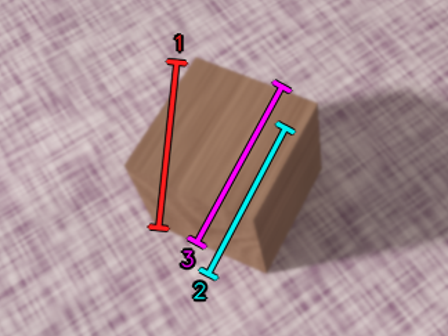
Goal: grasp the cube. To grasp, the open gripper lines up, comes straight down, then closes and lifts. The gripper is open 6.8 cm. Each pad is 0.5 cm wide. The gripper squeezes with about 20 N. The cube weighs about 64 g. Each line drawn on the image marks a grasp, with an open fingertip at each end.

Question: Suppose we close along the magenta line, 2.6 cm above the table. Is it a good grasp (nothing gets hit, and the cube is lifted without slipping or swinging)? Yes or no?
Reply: Yes
